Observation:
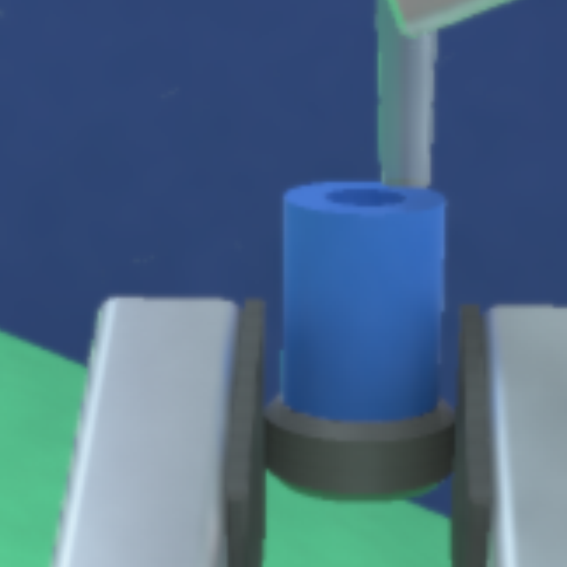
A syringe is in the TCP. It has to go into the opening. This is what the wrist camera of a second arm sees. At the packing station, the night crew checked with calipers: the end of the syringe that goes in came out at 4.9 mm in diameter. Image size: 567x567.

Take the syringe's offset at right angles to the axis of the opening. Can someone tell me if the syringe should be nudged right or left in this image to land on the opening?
It should be nudged left.
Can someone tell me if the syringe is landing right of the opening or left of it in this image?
It's landing right of it.
